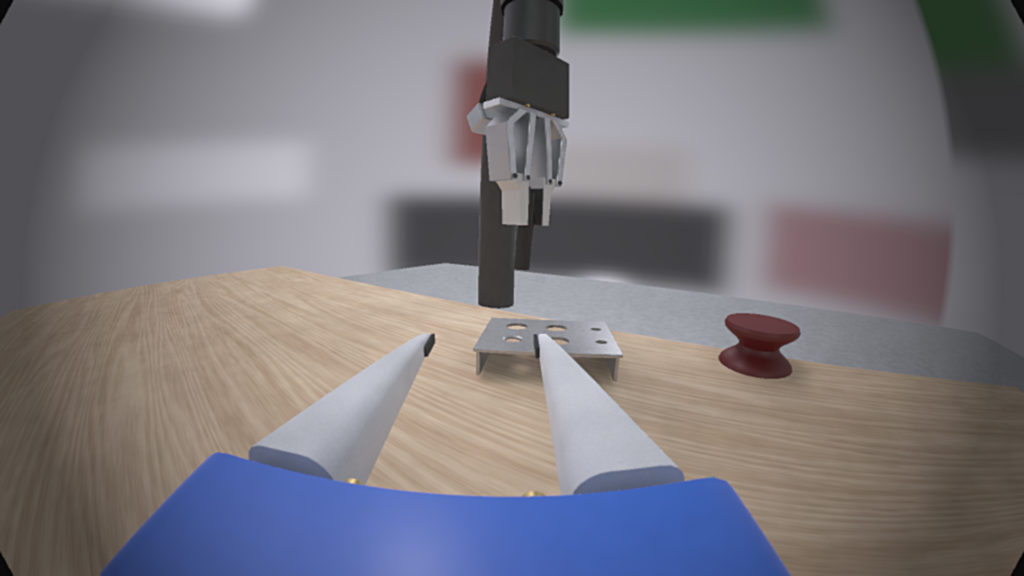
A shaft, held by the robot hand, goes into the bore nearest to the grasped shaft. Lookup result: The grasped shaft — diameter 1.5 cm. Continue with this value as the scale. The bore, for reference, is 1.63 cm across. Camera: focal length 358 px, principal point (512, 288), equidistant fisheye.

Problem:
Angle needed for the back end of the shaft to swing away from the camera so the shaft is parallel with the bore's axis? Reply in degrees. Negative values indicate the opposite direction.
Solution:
4
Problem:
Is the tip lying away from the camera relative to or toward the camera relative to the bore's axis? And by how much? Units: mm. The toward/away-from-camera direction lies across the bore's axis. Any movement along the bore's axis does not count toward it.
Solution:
Can't tell exactly from this view: probably between 5.0 mm toward and 8.0 mm away. A closer look or another angle would help.
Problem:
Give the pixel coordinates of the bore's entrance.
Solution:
(512, 338)
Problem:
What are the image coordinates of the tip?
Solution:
(521, 268)
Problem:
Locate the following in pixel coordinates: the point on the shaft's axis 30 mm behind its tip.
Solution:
(524, 236)
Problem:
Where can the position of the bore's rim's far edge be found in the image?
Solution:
(513, 335)
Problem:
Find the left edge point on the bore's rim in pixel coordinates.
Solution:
(504, 338)
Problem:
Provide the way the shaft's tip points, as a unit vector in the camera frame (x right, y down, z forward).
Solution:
[-0.09, 0.96, 0.25]
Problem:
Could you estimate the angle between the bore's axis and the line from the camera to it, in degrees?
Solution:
72°
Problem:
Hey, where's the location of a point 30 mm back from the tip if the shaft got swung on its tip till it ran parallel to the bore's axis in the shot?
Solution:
(522, 235)
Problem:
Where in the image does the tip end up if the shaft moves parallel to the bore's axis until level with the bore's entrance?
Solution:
(519, 337)
